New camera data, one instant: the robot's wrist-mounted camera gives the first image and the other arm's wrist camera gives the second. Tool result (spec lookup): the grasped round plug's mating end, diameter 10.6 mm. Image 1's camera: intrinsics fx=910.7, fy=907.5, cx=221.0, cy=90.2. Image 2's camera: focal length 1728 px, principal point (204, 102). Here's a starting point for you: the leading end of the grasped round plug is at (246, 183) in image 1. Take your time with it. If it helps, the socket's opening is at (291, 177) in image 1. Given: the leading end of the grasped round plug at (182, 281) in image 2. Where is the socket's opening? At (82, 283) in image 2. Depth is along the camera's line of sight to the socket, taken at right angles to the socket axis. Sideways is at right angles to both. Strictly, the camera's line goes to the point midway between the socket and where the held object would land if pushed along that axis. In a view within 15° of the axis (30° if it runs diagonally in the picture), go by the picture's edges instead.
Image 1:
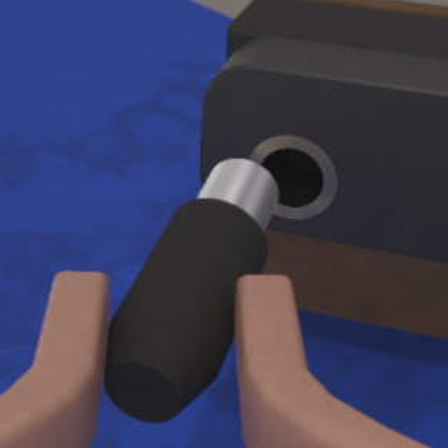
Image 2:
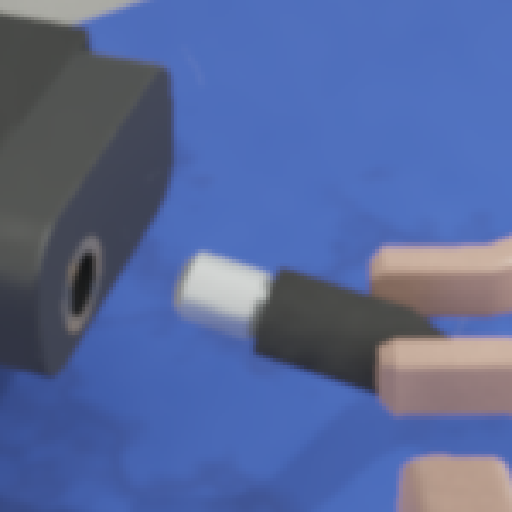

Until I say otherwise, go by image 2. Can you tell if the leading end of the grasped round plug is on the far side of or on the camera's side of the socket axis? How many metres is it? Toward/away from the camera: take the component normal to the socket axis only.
0.008 m to the camera's side
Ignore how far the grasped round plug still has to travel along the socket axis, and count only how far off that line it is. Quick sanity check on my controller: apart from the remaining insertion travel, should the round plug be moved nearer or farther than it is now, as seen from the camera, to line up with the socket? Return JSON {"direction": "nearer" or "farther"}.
{"direction": "farther"}
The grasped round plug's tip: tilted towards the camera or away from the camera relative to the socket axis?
Towards
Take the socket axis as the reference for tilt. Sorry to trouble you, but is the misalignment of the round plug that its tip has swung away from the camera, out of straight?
No
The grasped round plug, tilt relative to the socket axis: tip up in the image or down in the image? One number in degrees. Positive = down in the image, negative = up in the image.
-6
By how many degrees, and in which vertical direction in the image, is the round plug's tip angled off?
6° up
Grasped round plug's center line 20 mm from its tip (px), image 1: (203, 268)
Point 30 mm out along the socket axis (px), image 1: (243, 273)
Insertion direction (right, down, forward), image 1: [0.29, -0.36, 0.89]
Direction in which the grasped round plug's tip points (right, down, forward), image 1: [0.30, -0.47, 0.83]
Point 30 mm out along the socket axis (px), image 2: (261, 322)
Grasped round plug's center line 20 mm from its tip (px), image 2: (305, 322)
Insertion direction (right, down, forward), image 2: [-0.95, -0.17, 0.28]
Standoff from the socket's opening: 0.018 m
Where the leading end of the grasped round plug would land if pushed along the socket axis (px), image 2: (72, 258)
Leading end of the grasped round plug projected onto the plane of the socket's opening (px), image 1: (275, 133)
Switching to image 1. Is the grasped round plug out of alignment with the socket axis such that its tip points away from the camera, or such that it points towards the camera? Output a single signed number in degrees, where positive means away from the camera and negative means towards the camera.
-7
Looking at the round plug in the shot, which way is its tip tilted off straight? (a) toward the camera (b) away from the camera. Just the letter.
a
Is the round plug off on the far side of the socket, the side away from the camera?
No
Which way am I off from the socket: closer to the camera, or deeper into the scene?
Closer to the camera.
